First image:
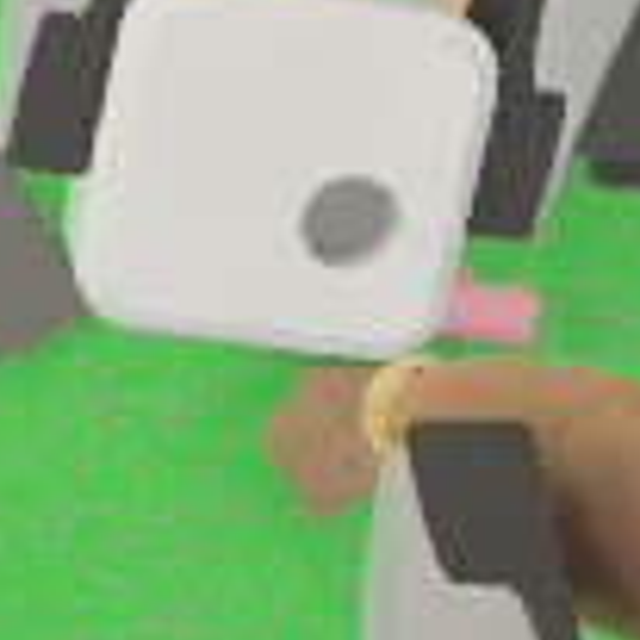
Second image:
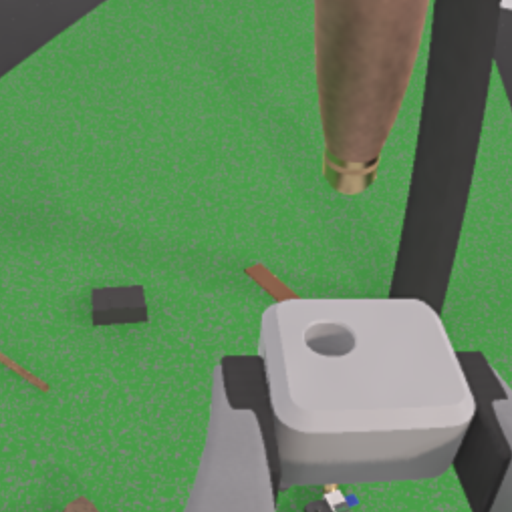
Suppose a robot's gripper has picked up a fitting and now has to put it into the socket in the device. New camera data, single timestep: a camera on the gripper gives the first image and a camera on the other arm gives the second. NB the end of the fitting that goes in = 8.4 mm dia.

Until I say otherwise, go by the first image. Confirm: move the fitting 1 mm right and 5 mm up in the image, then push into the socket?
No. Swing the fitting's rear end 6 degrees left and 13 degrees down in the image, pivoting on its leading end. Then make that move, and slide it straight in.
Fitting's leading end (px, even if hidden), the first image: (408, 405)
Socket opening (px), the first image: (352, 225)
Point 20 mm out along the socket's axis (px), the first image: (403, 304)
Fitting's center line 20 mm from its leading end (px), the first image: (507, 452)
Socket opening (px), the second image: (330, 337)
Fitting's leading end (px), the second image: (348, 179)
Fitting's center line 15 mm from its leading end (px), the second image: (359, 101)
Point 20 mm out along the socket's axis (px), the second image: (348, 239)
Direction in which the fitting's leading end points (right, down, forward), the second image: [0.08, 0.70, 0.71]
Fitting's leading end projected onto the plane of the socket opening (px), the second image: (325, 316)
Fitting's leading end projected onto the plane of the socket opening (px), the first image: (338, 285)
